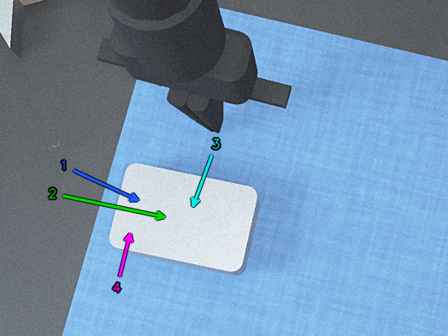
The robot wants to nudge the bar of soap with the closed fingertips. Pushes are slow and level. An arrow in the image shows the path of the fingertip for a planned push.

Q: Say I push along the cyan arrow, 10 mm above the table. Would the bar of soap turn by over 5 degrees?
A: No.
